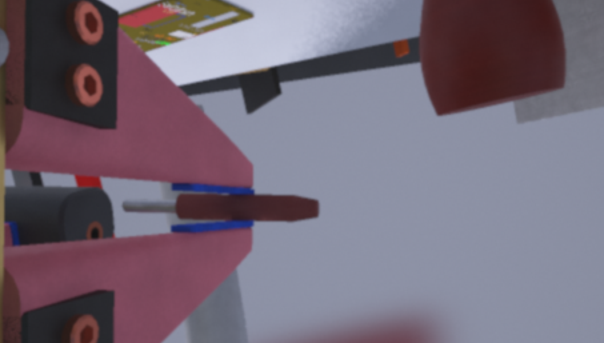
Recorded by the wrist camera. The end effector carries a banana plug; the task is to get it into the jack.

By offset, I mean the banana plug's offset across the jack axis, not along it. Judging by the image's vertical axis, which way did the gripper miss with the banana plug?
Up
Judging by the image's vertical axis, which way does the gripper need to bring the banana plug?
Down
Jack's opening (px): (94, 234)
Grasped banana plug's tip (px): (124, 205)
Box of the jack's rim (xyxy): [90, 227, 99, 241]
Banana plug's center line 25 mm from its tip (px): (204, 206)
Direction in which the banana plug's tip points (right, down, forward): [-0.99, -0.02, 0.17]
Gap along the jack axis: 10 mm
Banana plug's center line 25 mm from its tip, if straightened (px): (204, 207)
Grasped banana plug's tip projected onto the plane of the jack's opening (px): (95, 205)
